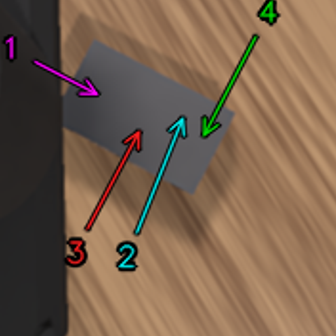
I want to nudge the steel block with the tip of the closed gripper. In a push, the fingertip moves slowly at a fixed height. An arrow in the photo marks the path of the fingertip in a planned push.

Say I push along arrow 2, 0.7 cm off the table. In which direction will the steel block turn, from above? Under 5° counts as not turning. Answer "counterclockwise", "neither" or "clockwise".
counterclockwise
